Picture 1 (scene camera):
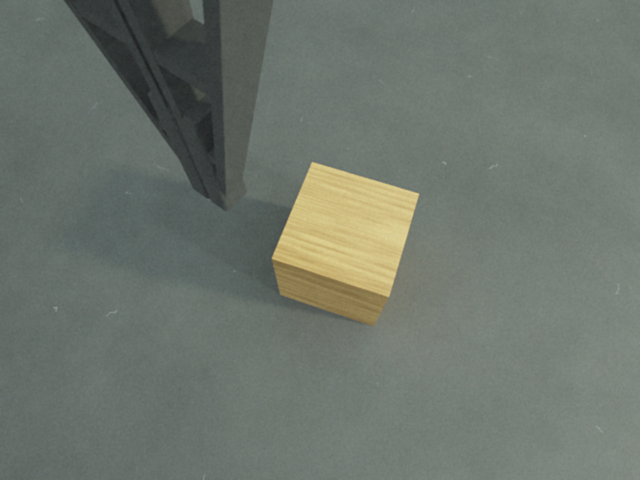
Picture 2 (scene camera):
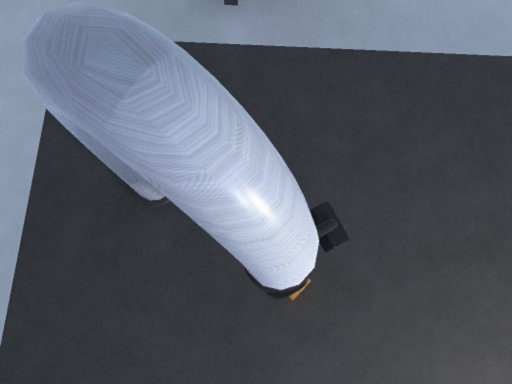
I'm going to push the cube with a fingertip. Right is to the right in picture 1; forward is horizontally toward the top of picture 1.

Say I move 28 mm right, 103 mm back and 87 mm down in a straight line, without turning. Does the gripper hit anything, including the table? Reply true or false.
true
